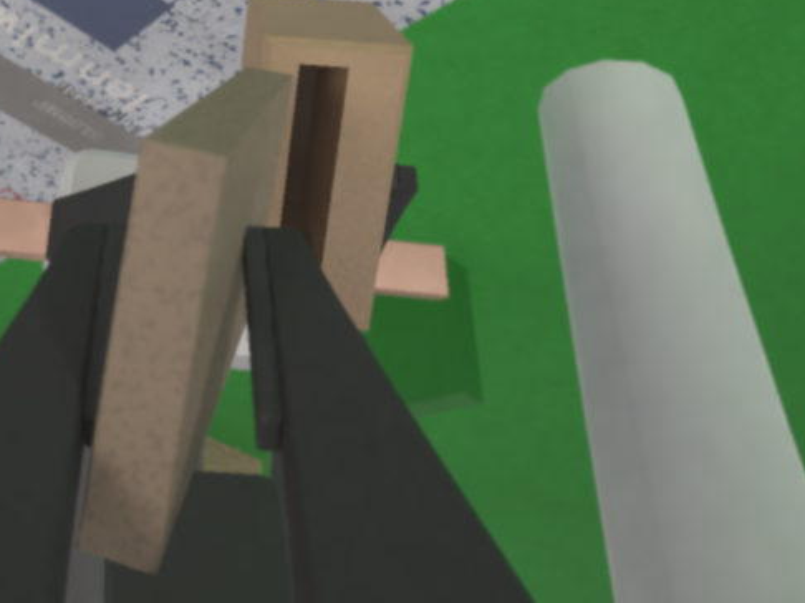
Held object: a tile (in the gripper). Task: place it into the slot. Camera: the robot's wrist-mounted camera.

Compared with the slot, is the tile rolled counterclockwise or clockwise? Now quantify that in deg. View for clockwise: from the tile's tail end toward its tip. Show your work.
Across its tip, its midline runs from (228, 179) to (273, 189)
Matched to the slot, that would run from (228, 180) to (273, 187)
So it's rolled about 4° clockwise
Final answer: 4° clockwise
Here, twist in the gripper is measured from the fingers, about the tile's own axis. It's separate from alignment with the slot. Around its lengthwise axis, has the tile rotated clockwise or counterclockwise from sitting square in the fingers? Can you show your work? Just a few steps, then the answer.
Across its tip, its midline runs from (228, 179) to (273, 189)
Square in the fingers, that would run from (228, 182) to (273, 185)
So it's rolled about 9° clockwise
Final answer: clockwise
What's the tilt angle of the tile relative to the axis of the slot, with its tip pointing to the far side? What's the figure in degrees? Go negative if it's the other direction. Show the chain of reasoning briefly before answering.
Tip at (250, 184)
50 mm back along its center line: (169, 323)
If it were straight, that would be at (303, 456)
The difference has a component of 138.9 px to the near side
At about 9.98 px/mm, that's 138.9 / 9.98 = 13.9 mm
Its tail end leans asin(13.9 / 50) = 16° that way, so its tip points to the far side
Final answer: 16
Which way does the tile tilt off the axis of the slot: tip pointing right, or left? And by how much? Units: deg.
9° right
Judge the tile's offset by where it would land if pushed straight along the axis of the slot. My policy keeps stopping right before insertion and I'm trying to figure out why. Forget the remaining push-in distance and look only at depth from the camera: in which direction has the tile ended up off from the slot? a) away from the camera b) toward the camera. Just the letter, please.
b
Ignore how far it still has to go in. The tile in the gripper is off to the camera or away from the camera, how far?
To the camera, 4.3 mm.
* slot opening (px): (310, 170)
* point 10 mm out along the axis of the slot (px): (322, 202)
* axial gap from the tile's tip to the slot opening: 7.5 mm
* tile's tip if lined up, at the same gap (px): (319, 194)
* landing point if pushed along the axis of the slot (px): (246, 161)
